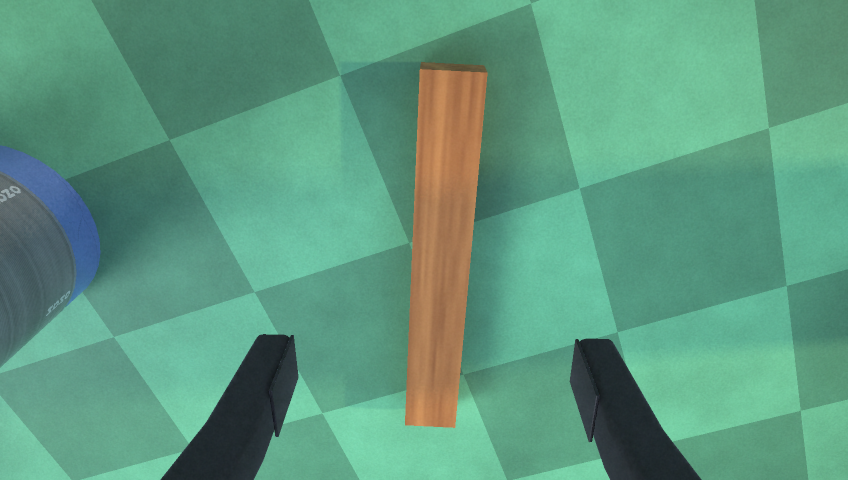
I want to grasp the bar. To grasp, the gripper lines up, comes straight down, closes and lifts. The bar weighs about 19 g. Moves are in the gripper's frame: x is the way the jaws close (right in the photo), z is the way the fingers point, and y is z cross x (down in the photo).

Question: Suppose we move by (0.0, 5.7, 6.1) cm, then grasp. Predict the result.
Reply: It's held firmly, and lifts cleanly.
